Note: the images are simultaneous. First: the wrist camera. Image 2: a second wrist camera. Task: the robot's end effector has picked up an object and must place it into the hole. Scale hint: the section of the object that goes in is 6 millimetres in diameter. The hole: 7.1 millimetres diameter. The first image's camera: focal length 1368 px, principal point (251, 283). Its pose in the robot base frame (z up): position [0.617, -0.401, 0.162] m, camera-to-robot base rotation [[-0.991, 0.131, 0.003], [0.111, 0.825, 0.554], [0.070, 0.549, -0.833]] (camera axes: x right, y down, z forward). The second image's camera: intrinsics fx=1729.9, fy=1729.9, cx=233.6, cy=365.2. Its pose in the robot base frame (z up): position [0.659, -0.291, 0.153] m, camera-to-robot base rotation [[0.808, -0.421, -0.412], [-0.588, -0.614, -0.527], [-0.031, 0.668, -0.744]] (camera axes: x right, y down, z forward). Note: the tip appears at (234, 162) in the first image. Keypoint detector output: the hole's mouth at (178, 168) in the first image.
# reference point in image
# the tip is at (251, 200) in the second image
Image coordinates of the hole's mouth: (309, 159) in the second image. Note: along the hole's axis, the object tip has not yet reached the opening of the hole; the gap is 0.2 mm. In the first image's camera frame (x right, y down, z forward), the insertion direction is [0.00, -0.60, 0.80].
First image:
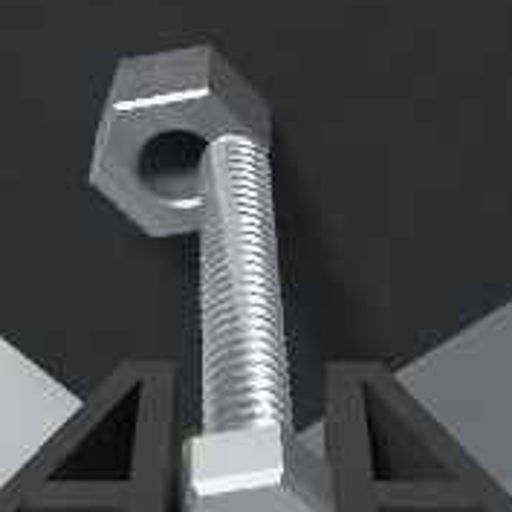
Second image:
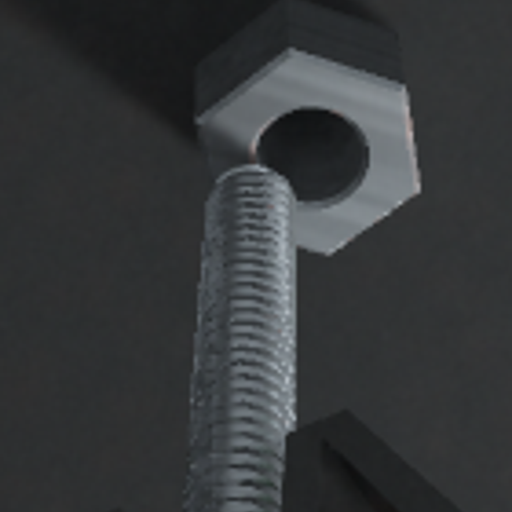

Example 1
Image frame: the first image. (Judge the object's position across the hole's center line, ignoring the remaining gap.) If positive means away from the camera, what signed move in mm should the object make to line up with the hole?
+1.1 mm
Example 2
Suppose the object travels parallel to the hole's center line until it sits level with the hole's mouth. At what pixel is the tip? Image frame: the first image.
(234, 161)
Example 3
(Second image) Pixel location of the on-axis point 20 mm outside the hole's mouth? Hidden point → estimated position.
(321, 338)
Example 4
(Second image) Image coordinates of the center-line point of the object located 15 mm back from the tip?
(246, 336)
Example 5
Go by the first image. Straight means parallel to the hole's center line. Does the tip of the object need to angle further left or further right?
Further right
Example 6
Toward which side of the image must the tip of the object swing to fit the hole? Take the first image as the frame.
Right
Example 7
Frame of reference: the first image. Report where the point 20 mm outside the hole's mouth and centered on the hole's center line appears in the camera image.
(166, 314)
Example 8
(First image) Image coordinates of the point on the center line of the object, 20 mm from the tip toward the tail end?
(241, 308)
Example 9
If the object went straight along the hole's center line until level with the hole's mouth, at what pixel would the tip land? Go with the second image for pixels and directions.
(251, 198)
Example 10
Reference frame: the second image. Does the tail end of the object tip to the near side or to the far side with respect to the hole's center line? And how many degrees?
far side, 0.9 deg
